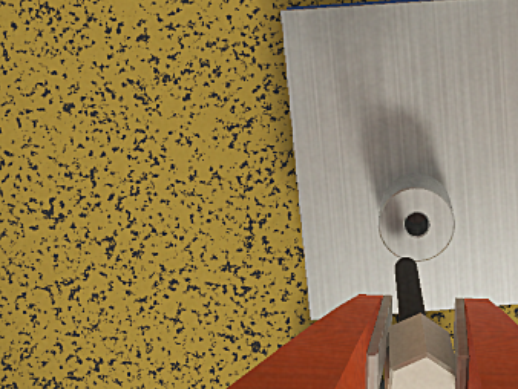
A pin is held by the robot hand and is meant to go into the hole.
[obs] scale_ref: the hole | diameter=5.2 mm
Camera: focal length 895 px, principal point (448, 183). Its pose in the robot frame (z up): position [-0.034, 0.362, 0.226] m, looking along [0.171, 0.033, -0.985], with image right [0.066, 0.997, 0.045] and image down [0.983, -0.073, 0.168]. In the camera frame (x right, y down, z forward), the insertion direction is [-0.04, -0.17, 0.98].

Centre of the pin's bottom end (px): (405, 267)
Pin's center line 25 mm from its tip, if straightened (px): (405, 304)

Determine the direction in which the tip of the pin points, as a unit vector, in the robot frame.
[-0.03, -0.04, -1.00]

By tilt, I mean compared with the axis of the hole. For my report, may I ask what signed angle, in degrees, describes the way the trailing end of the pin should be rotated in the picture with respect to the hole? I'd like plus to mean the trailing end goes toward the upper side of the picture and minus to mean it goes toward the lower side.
+1.6°
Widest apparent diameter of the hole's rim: 24 px
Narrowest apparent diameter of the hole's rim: 23 px

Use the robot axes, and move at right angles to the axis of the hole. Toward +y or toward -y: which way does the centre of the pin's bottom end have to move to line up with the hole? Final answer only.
+y

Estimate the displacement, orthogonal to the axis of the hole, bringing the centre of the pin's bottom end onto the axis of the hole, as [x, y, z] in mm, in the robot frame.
[-7.1, 2.8, 0.0]

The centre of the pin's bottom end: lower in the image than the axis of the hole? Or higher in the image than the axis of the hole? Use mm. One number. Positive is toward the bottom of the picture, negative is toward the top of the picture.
7.2

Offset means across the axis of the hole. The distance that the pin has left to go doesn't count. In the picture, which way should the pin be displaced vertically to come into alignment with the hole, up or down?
Up
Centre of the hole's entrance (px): (416, 224)
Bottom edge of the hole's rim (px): (416, 236)
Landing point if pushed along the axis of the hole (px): (406, 257)

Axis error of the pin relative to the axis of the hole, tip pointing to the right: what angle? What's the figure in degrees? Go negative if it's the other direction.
-2.3

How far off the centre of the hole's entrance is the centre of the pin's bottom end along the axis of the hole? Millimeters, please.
Can't tell exactly when looking along the axis: roughly 0 to 11 mm. A look from the side would help.
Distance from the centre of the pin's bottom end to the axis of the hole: 7.6 mm
